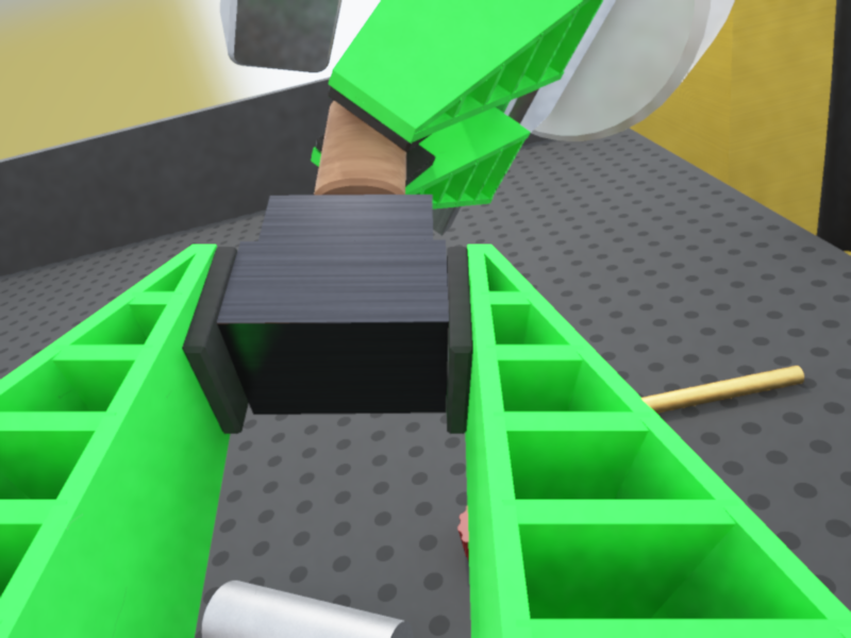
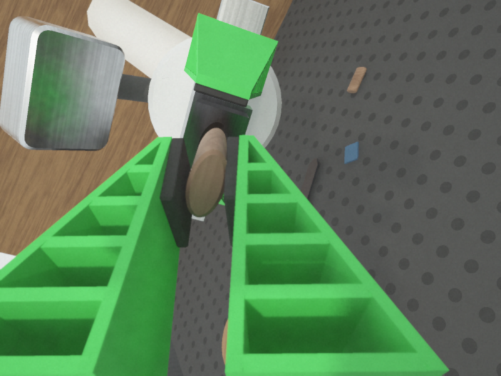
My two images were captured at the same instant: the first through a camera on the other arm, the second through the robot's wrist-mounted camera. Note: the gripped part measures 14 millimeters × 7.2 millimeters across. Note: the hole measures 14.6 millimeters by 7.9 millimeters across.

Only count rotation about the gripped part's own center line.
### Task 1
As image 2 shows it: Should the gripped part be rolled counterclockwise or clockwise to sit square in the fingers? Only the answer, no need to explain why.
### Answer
Counterclockwise
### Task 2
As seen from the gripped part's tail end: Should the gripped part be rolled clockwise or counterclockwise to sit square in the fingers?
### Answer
Counterclockwise
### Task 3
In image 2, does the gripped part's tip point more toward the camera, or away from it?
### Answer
Away
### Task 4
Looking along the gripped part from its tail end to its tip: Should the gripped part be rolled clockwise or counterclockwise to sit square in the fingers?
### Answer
Counterclockwise
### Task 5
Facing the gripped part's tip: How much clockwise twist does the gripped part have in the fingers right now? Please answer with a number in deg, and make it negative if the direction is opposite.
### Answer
-19
